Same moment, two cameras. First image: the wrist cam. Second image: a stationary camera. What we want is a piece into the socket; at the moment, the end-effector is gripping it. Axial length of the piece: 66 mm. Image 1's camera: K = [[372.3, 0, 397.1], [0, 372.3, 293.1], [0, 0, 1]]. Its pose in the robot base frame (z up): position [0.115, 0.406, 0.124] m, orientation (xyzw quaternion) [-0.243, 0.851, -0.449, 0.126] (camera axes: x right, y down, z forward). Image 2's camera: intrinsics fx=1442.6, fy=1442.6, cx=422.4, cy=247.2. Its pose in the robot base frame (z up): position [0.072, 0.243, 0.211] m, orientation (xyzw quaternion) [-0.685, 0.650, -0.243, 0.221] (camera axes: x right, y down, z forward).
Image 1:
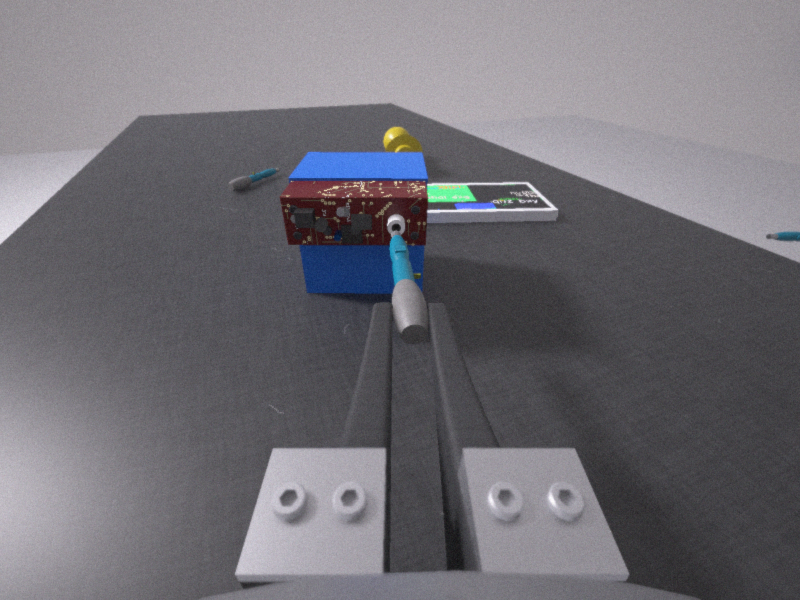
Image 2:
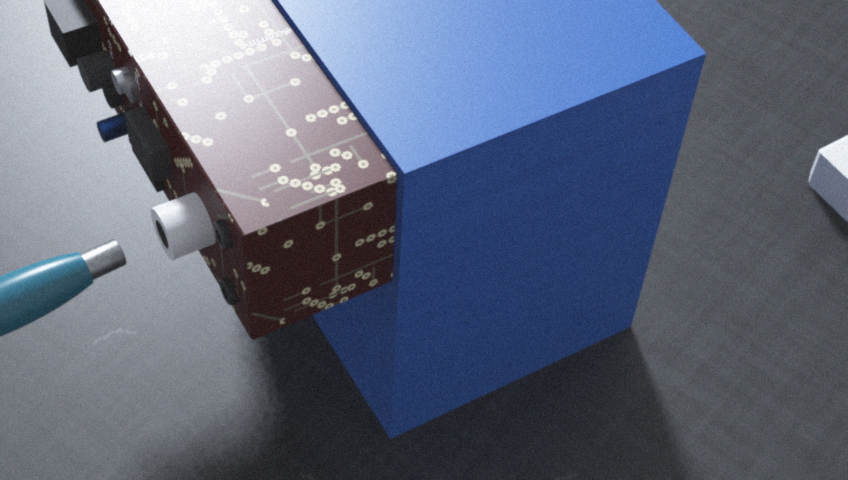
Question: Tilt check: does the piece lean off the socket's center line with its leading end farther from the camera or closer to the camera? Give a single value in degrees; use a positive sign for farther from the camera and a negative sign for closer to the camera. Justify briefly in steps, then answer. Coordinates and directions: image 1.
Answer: Leading end at (396, 234)
50 mm back along its center line: (408, 302)
If it were straight, that would be at (395, 302)
The difference has a component of 0.2 px closer to the camera
At about 2.55 px/mm, that's 0.2 / 2.55 = 0.1 mm
Its tail end leans asin(0.1 / 50) = 0° that way
=> 0
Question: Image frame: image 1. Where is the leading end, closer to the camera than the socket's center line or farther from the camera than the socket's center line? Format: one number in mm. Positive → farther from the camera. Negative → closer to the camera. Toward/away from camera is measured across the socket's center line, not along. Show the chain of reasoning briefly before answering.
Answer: Image 1: leading end at (396, 234), socket at (396, 227)
Image 2: leading end at (120, 251), socket at (162, 234)
Let g be the gap along the axis, d the offset away from image 1's camera, and s the offset to the right in image 1
s ≈ -0.1 mm
In image 1 it looks 2.8 mm out along the axis: 0.41 g + 0.91 d = 2.8
In image 2 it looks 6.1 mm out along the axis: 0.98 g + 0.14 d - 0.11 s = 6.1
Solving: g = 6.2 mm, d = 0.3 mm
=> 0.3
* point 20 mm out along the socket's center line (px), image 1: (396, 249)
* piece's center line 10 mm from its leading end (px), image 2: (52, 282)
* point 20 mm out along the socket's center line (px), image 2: (22, 288)
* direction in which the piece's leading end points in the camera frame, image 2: [0.83, -0.42, 0.38]
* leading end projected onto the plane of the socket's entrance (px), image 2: (162, 235)
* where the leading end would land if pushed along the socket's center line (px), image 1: (396, 228)
